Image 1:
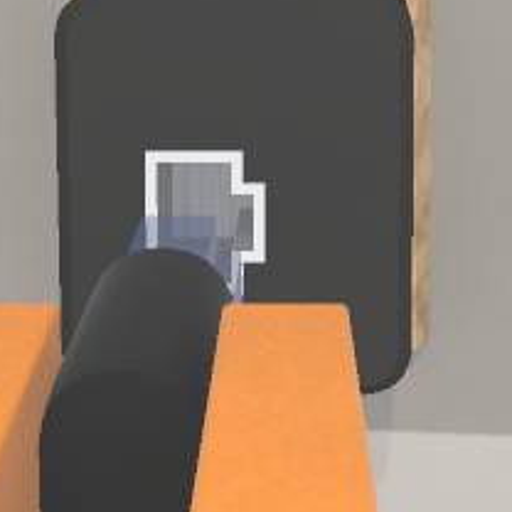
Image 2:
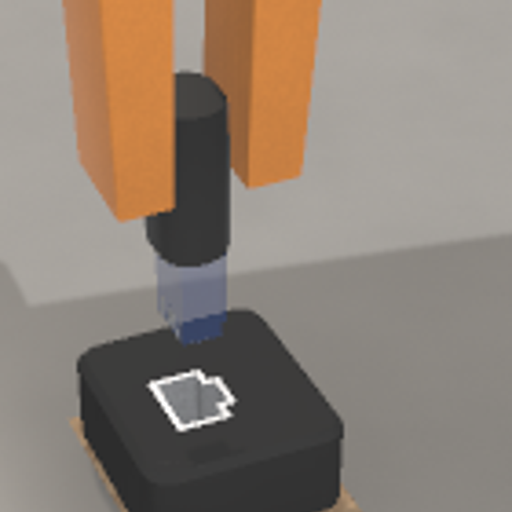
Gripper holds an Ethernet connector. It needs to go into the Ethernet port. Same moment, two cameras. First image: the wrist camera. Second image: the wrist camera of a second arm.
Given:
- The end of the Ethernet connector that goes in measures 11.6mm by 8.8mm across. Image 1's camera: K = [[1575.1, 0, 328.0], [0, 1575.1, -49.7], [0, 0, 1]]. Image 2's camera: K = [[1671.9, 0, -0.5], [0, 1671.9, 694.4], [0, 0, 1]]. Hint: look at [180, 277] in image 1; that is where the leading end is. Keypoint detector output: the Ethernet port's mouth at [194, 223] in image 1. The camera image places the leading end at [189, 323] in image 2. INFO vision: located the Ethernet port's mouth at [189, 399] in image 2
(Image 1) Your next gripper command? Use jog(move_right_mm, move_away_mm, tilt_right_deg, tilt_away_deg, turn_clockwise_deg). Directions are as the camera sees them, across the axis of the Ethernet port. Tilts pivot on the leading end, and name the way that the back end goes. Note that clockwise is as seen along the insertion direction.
jog(-0.2, -0.2, 0, 0, 0)
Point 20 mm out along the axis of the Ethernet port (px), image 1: [174, 290]
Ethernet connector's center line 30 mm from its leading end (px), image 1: [141, 416]
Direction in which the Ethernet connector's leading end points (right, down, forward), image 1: [0.00, -0.12, 0.99]
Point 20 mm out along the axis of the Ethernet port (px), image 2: [187, 300]
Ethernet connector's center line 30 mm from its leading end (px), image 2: [185, 155]
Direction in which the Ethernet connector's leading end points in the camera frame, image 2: [0.10, 0.69, 0.72]
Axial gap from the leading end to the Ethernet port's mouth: 1.57 cm
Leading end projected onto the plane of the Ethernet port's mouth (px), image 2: [190, 400]
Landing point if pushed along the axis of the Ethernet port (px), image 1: [195, 225]

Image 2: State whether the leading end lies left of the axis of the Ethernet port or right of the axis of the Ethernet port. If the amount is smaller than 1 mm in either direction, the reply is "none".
none

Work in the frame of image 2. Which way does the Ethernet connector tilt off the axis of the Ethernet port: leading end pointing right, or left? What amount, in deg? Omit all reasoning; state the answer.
0°
